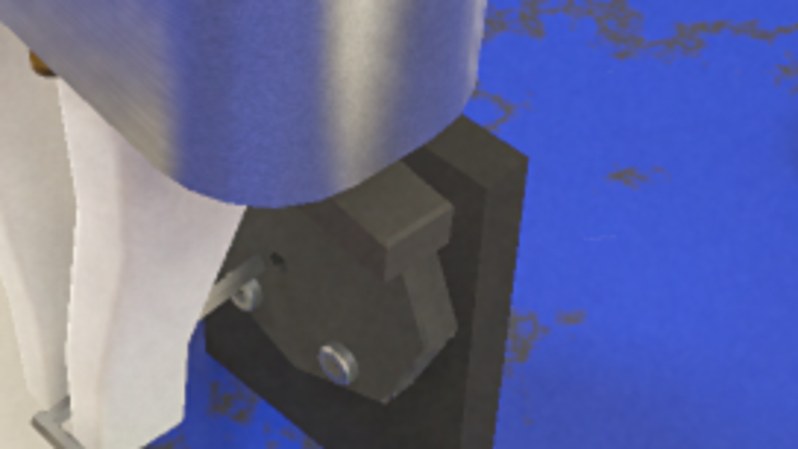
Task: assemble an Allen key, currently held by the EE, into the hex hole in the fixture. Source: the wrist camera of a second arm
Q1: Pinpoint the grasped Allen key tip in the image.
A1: [261, 261]
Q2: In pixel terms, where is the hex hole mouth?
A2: [279, 262]
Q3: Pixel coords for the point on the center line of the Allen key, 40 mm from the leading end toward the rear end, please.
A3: [45, 424]
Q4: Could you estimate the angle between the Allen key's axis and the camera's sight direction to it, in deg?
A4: 67 degrees
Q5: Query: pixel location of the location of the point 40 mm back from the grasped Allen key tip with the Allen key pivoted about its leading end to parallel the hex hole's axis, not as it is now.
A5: [44, 412]
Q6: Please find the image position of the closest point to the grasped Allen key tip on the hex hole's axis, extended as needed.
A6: [271, 268]
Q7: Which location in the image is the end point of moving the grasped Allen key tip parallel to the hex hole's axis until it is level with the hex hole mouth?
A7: [269, 255]
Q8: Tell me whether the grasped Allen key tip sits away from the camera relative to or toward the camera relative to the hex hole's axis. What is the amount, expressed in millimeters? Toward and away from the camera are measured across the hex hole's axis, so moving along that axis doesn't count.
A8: Away, 1.2 mm
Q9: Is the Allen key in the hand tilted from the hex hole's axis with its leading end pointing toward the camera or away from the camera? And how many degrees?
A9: Toward, 4 degrees
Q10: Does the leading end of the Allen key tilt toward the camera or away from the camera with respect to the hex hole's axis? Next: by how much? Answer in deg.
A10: Toward, 4 degrees
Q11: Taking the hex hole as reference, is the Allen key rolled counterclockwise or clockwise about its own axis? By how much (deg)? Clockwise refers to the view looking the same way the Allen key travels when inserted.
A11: Hard to tell from this view: somewhere between 43 degrees clockwise and 22 degrees counterclockwise. I'd look again from closer, or from another side.
